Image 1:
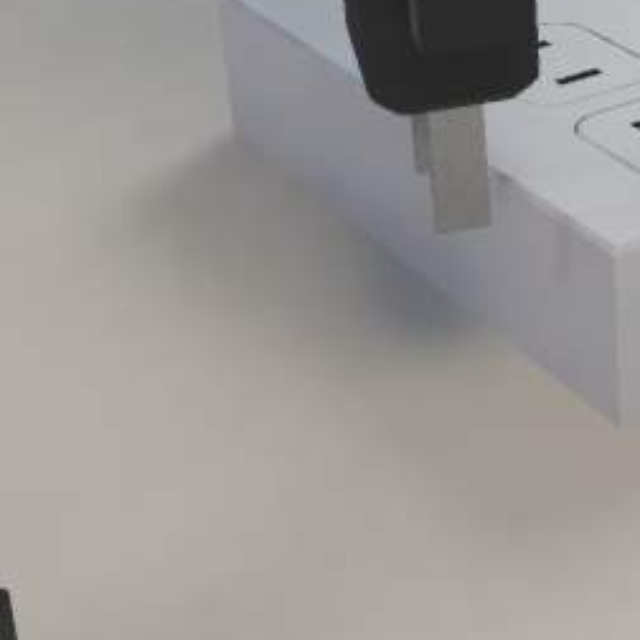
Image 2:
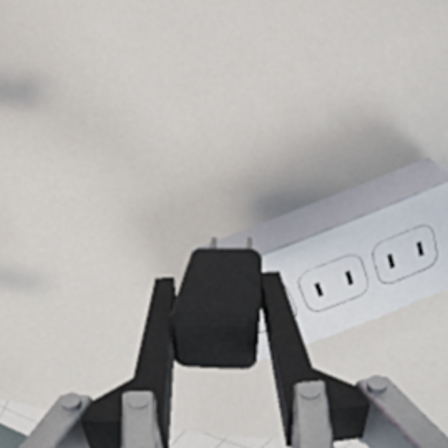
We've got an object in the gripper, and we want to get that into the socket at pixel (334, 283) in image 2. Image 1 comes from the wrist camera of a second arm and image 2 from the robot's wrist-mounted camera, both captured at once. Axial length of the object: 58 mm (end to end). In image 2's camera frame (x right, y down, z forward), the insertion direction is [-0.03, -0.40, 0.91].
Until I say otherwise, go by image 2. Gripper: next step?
Swing the object's tail end 8° right and 4° away from the camera, pivoting on its tip. Turn it 20° counterclockwise, as seen from its tail end. Move the object 32.4 mm right and 30.3 mm away from the camera. Then slide it straight in.
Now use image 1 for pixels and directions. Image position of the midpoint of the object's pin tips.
(452, 197)
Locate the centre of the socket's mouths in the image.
(552, 62)
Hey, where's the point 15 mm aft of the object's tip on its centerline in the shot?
(444, 89)
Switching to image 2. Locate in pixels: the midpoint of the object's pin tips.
(232, 244)
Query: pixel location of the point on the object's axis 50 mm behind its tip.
(215, 329)
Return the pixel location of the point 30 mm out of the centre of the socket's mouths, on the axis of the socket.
(353, 331)
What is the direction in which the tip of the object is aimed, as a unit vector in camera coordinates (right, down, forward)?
[0.12, -0.38, 0.92]
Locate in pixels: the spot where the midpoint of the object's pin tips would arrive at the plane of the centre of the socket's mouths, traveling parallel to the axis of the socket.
(231, 243)
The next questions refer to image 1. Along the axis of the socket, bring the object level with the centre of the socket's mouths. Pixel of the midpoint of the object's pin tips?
(453, 207)
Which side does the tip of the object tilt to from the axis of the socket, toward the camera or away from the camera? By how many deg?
Away, 9°
